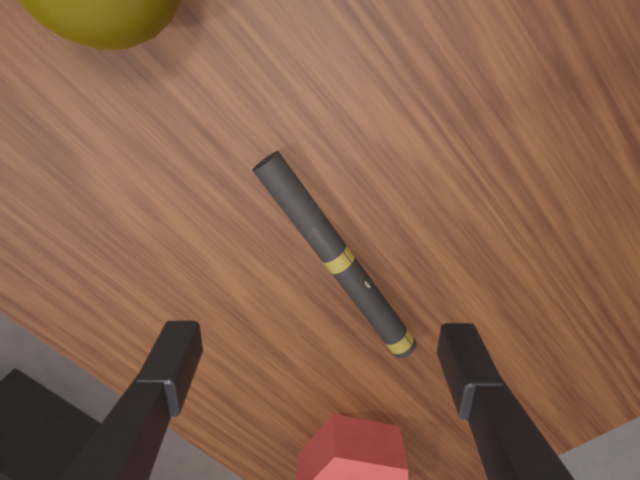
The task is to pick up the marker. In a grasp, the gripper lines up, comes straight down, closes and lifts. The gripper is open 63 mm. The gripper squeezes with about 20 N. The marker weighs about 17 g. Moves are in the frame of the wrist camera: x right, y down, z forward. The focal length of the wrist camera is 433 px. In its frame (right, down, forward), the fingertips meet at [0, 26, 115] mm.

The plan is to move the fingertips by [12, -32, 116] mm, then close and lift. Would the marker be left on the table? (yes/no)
no

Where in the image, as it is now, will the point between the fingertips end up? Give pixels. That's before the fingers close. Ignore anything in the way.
[343, 228]

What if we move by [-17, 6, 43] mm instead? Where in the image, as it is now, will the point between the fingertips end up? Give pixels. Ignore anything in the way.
[273, 326]

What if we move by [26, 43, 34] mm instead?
[395, 441]

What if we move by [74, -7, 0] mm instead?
[596, 312]

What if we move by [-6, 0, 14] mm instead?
[298, 327]

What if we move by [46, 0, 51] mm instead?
[439, 307]

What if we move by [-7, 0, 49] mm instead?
[300, 308]

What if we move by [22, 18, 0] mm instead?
[402, 405]

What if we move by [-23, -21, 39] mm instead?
[255, 253]
